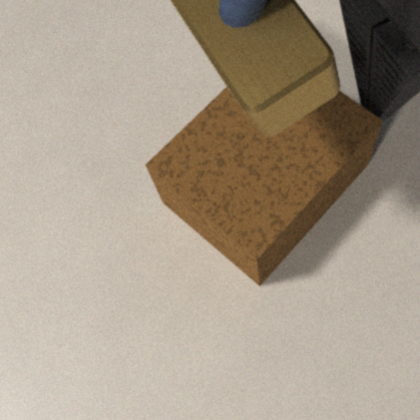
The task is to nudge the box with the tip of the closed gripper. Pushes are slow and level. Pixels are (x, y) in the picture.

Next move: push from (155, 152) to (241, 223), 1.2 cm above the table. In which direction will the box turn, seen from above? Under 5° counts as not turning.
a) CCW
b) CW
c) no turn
a
